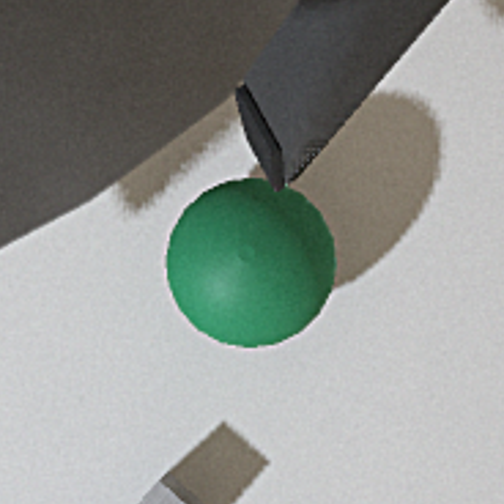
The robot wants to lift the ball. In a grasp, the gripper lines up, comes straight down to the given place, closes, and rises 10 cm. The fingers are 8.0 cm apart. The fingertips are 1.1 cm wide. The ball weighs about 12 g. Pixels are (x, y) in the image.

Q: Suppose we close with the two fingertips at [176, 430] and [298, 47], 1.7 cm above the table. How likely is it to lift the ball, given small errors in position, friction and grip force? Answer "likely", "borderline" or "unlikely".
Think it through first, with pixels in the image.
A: Way in: clear.
The fingers overlap it by 1.6 cm from their tips.
Width at the pads: 3.3 cm
Once gripped, the pads press on it about 10° from head-on.
Weight: about 12 g
Center of mass: [251, 262], 0.4 cm horizontally from the middle of where it's gripped
The pads can hold that.
Answer: likely
